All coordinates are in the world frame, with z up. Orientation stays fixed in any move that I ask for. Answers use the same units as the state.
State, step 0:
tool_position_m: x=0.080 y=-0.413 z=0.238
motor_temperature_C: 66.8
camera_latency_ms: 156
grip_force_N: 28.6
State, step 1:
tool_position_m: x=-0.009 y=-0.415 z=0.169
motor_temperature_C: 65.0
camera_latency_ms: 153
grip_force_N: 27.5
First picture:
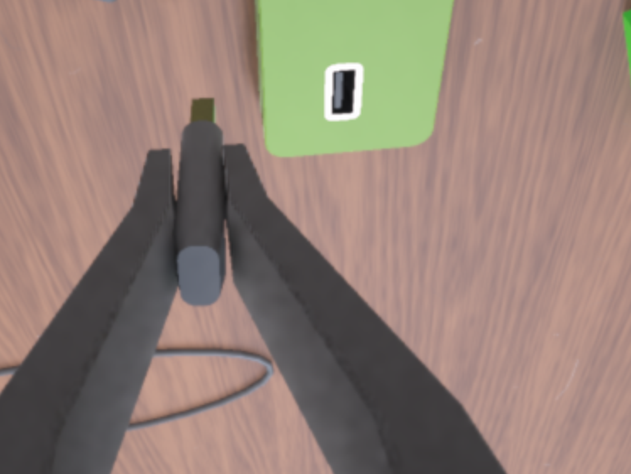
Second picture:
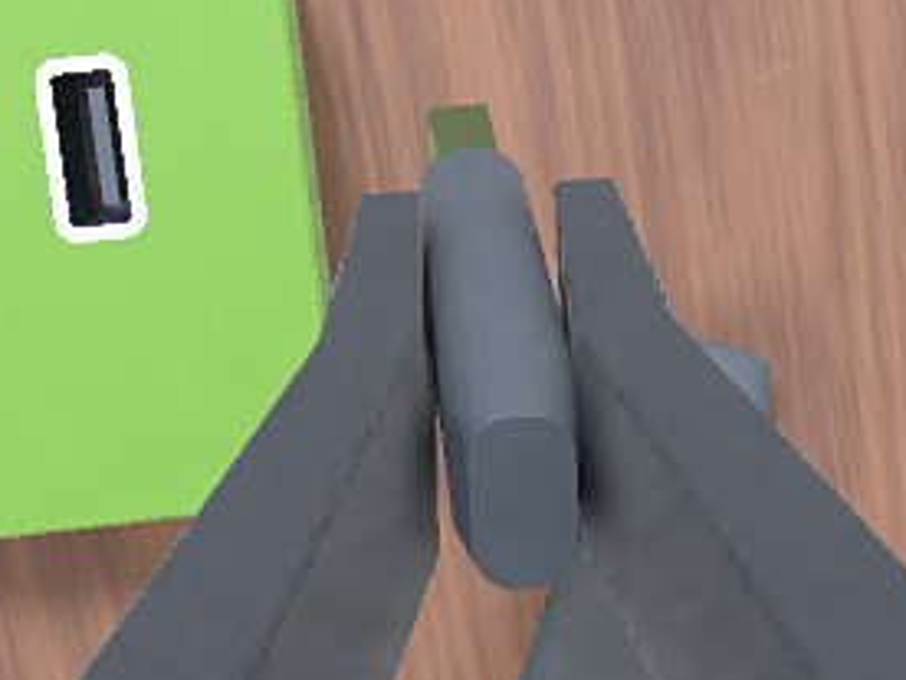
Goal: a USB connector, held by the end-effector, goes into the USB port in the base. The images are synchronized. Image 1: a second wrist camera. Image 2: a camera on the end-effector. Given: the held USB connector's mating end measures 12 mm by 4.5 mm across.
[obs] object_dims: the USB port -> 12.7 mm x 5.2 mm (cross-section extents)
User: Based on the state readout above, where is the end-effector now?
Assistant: x=-0.009 y=-0.415 z=0.169
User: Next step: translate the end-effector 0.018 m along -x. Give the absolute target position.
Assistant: x=-0.027 y=-0.415 z=0.169
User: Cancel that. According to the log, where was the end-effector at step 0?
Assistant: x=0.080 y=-0.413 z=0.238
